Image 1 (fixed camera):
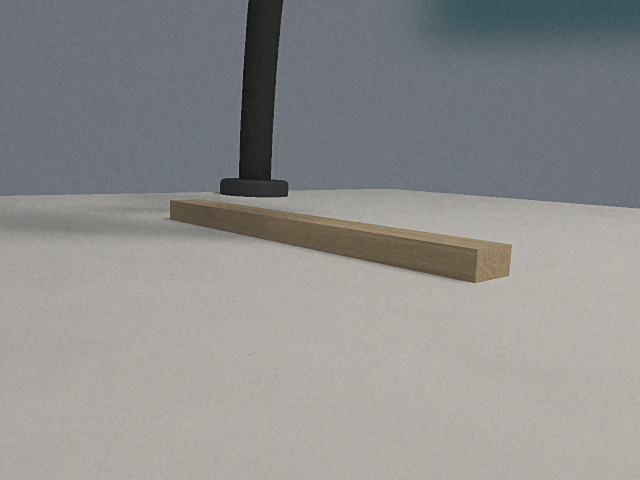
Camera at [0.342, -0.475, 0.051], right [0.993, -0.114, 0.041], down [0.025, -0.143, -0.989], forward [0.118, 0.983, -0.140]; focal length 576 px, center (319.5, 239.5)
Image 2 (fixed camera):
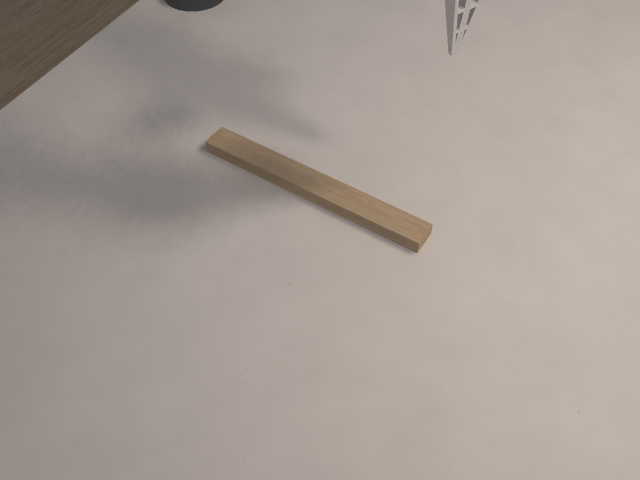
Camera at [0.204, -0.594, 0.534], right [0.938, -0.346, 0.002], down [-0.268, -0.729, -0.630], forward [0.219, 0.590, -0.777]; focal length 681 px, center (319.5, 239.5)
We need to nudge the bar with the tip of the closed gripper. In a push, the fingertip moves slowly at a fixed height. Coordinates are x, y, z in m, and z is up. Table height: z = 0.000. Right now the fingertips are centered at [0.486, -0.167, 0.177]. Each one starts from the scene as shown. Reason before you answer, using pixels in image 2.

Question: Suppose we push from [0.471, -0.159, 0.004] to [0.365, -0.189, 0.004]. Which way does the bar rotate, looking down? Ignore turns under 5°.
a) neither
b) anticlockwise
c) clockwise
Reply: Center of mass: [313, 185]
Path: [412, 187] to [329, 235]
Looking along the push, its line passes 0.063 m left of the center of mass.
Pushing on the left turns it clockwise.
Answer: c

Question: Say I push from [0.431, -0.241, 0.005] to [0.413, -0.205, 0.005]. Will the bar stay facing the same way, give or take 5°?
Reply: Center of mass: [313, 185]
Path: [411, 254] to [380, 233]
The line of the push goes through the center of mass.
That leaves almost no lever to turn it.
Answer: Yes
